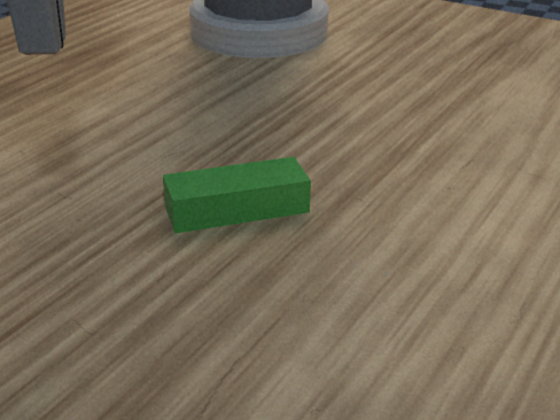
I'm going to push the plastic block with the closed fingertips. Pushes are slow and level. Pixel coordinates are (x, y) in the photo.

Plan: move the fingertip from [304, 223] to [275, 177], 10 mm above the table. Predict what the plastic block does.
It slides, and turns counterclockwise by about 40° (seen from above).
